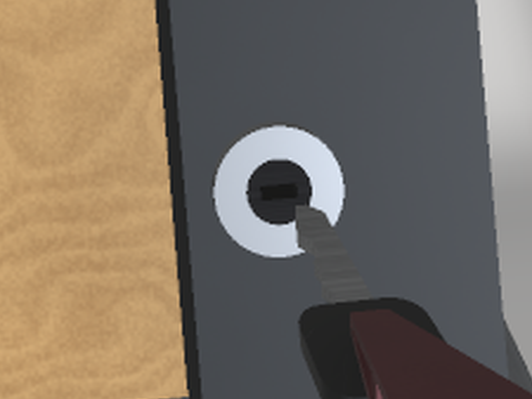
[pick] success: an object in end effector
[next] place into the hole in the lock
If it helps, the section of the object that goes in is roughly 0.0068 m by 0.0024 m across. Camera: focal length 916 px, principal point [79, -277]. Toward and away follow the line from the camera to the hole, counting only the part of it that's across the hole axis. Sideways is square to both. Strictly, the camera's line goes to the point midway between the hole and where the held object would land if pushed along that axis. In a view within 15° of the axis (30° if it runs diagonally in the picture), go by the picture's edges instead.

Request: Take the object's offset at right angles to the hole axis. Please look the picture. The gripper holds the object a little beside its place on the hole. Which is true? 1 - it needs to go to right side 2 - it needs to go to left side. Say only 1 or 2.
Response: 2
